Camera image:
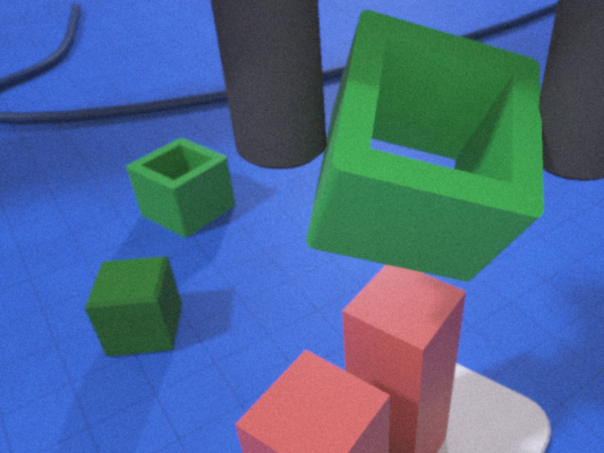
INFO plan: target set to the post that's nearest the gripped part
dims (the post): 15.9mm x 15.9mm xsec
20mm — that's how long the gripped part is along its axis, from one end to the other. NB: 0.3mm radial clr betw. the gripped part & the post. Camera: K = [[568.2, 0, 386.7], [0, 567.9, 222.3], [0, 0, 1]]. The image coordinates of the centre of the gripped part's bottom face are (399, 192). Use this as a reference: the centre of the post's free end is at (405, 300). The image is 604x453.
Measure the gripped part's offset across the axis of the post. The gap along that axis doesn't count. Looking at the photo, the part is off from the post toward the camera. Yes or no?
Yes
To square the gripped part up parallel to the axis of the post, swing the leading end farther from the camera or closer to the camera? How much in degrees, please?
closer, 24°
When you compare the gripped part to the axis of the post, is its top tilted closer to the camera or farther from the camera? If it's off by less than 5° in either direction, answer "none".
closer
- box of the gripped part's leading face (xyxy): [304, 109, 477, 284]
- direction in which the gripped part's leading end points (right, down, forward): [-0.26, 0.44, 0.86]
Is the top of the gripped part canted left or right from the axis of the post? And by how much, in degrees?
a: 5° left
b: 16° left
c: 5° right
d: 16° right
d
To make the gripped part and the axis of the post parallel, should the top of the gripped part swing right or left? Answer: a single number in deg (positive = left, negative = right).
16
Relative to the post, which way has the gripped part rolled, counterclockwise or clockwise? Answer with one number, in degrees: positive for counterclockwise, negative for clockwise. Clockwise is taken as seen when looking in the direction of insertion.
29
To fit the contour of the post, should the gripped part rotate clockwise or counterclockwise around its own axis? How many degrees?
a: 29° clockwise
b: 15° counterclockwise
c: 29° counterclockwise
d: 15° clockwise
a
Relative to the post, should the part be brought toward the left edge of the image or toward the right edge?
It should be brought toward the right edge.
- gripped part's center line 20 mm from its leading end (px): (447, 108)
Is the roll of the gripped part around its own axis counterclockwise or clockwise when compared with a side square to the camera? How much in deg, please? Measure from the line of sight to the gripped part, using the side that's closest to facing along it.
counterclockwise, 19°
